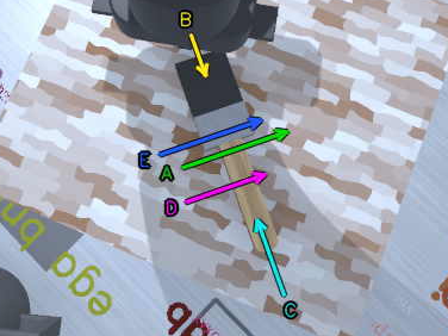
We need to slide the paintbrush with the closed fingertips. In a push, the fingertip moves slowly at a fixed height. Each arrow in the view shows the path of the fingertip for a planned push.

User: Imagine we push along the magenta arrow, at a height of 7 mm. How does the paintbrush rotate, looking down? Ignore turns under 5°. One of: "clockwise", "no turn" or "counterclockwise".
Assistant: counterclockwise
